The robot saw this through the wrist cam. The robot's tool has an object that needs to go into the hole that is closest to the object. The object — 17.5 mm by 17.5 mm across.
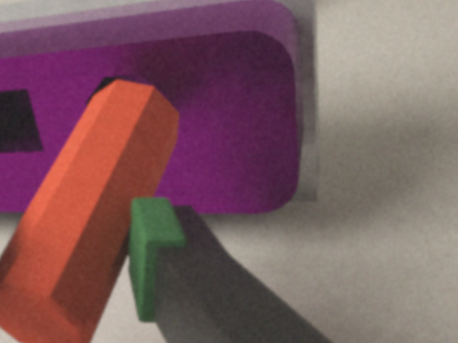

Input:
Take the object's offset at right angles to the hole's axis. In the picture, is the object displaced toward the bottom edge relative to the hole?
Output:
No
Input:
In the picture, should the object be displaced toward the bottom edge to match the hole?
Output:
Yes
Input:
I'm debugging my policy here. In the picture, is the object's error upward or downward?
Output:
Upward
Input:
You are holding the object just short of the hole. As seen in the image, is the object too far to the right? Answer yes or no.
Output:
Yes
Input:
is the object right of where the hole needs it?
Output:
yes
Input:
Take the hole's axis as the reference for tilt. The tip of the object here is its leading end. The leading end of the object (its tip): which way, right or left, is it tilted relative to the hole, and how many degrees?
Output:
Right, 3.0°
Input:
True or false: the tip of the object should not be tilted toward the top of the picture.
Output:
True
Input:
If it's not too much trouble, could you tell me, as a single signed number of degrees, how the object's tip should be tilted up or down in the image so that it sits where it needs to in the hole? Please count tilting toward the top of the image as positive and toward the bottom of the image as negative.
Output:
-15.2°
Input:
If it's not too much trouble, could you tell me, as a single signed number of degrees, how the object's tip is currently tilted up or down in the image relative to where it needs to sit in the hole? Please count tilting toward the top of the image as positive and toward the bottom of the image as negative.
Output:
+15.2°
